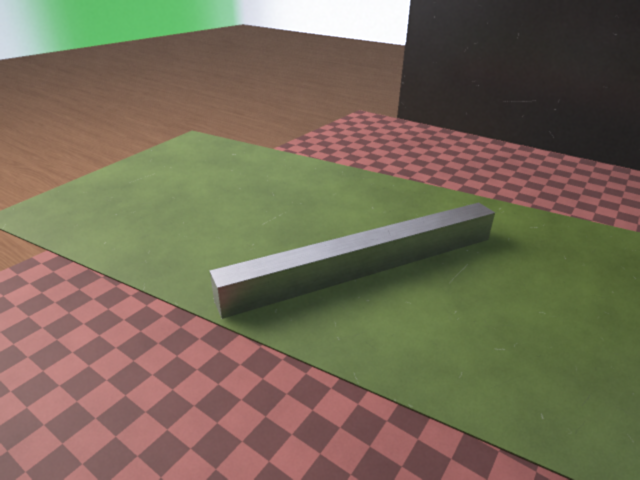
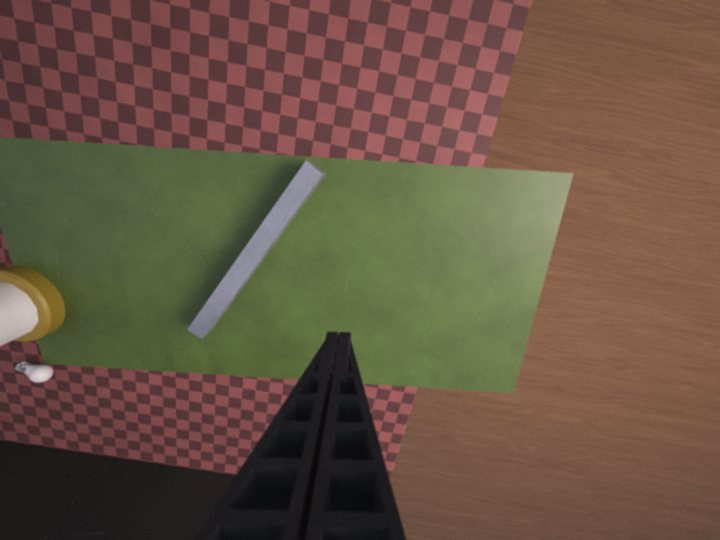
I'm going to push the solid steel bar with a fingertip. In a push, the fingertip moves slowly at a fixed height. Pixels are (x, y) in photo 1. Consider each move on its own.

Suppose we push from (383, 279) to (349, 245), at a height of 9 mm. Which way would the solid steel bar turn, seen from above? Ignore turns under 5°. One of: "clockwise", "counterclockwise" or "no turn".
clockwise

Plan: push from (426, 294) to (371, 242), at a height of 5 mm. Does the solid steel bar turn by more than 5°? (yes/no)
yes

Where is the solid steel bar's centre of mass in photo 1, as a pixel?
(366, 253)
